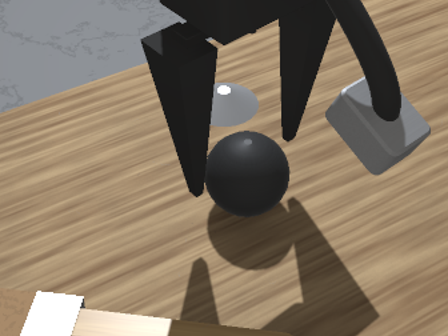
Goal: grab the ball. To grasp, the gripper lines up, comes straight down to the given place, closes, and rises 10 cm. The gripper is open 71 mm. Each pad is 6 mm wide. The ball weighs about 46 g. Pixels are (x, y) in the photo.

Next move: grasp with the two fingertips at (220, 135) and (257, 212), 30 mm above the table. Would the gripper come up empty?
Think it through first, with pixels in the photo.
Way in: clear.
The fingers overlap it by 22 mm from their tips.
Width at the pads: 50 mm
Once gripped, the pads press on it about 15° from head-on.
Weight: about 46 g
Center of mass: (246, 173), 6 mm horizontally from the middle of where it's gripped
The pads can hold that.
Answer: No.
